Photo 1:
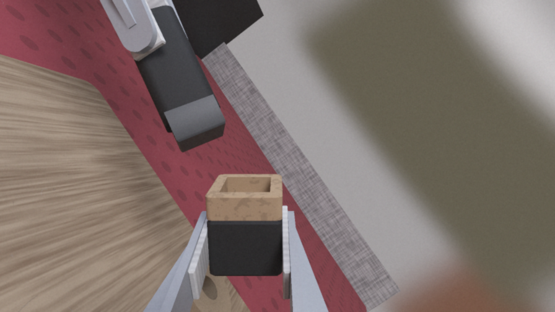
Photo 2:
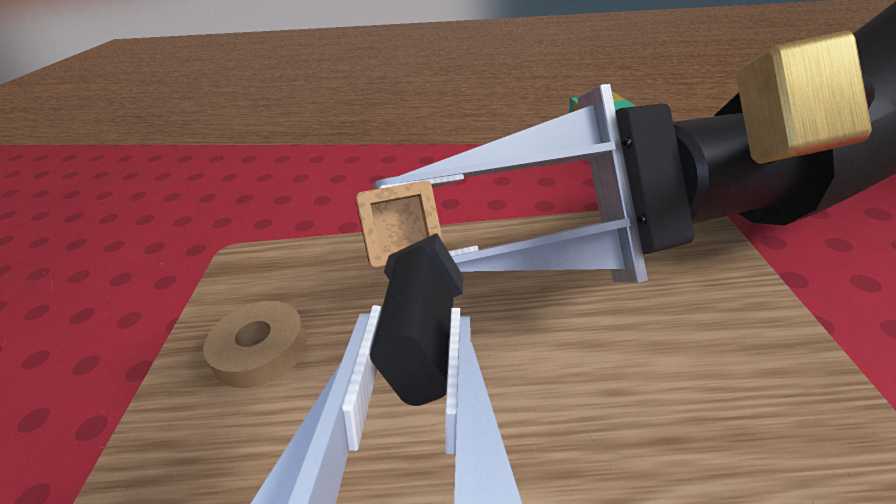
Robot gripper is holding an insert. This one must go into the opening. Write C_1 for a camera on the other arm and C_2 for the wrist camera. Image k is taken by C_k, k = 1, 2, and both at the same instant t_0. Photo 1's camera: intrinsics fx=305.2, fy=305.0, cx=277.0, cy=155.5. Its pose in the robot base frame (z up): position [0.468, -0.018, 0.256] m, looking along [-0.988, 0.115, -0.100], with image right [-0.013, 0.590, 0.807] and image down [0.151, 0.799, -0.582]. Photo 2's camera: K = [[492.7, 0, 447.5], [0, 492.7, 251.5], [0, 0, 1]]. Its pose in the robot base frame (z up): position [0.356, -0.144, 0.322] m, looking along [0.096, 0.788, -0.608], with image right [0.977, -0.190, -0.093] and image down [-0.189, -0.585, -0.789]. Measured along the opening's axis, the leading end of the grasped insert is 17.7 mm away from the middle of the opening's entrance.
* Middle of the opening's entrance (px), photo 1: [247, 184]
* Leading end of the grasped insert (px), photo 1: [203, 138]
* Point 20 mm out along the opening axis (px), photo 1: [245, 130]
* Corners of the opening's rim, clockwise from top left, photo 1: [227, 177], [271, 177], [270, 192], [219, 192]
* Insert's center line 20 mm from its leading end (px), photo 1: [179, 88]
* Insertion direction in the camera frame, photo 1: [0.00, 0.97, 0.23]
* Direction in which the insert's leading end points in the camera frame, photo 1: [0.44, 0.89, -0.08]
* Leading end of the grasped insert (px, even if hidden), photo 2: [426, 264]
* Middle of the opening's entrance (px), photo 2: [401, 223]
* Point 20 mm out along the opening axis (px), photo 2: [406, 219]
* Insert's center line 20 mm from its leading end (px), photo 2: [420, 301]
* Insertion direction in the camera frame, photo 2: [-0.17, 0.01, 0.98]
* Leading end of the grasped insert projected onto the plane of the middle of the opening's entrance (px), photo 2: [419, 263]
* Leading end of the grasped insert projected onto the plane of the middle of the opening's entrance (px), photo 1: [205, 187]
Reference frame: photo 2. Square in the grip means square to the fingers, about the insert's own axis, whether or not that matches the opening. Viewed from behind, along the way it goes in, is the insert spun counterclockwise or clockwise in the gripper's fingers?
counterclockwise
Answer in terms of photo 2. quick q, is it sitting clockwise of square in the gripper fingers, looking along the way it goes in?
no
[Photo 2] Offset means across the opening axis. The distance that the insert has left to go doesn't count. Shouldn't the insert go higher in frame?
Yes
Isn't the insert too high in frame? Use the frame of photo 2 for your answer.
No
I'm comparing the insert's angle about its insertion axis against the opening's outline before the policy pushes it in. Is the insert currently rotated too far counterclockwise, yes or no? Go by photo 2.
Yes.
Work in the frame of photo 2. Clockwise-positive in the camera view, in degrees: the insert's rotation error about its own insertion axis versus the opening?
-19°
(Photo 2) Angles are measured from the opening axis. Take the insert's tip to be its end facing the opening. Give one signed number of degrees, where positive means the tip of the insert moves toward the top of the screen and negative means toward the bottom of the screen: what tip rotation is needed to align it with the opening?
-29
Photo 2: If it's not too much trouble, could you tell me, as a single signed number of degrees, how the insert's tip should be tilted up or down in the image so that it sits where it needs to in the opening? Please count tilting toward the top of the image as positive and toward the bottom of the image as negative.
-29°
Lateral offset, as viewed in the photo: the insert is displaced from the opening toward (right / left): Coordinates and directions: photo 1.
Left
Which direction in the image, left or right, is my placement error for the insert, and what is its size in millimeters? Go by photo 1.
Left, 15.0 mm
